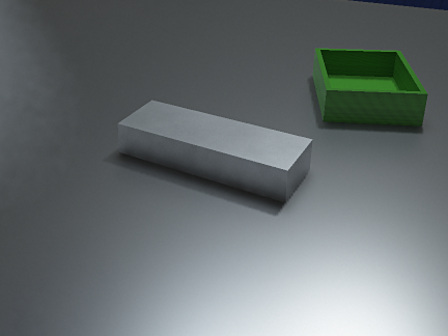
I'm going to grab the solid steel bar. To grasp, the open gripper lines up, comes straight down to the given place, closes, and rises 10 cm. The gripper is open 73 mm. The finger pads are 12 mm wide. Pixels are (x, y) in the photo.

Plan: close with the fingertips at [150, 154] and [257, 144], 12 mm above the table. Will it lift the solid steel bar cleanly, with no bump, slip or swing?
No
